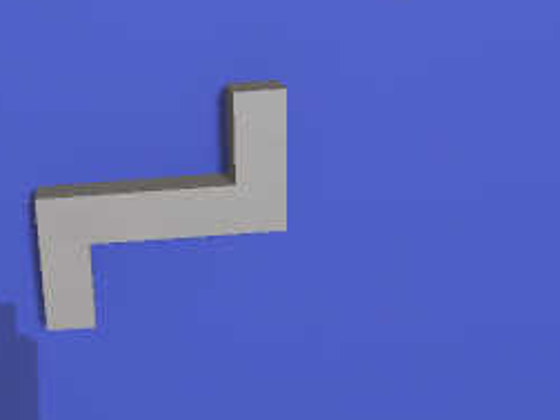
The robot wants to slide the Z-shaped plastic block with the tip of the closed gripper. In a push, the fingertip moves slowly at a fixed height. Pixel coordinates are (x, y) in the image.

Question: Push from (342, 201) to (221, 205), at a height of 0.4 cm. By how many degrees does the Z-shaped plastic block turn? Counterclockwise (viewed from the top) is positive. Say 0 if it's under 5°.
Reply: 0
